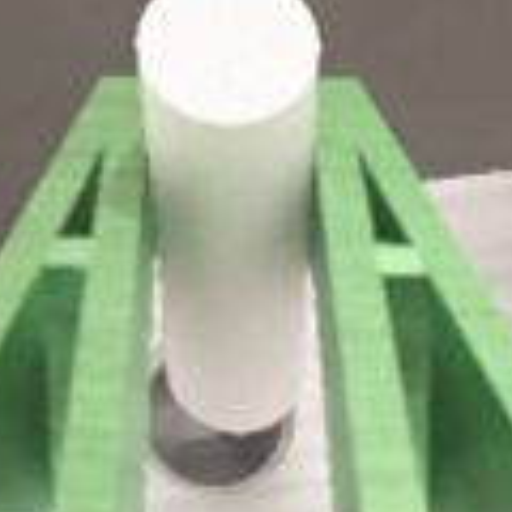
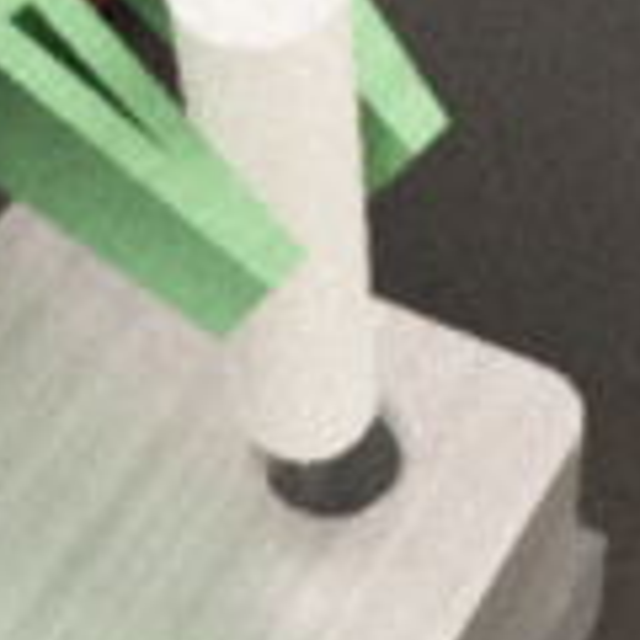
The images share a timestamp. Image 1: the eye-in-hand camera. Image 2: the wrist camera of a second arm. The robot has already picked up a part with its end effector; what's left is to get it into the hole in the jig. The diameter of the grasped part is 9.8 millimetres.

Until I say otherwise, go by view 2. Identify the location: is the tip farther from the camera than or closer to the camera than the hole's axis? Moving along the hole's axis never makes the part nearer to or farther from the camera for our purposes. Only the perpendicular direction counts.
Closer
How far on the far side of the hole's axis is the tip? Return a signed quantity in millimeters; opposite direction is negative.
-1
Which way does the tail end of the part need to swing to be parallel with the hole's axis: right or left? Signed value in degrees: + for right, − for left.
-1
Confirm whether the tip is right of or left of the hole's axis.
Left
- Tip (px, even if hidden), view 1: x=234, y=368
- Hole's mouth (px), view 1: x=212, y=407
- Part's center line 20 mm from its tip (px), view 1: x=231, y=227
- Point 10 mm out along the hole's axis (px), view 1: x=210, y=347
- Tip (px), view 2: x=306, y=408
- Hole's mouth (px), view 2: x=330, y=450
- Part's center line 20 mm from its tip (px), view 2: x=285, y=225
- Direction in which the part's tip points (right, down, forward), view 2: [0.08, 0.59, 0.81]
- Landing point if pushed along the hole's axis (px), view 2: x=314, y=464
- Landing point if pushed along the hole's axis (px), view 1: x=235, y=411
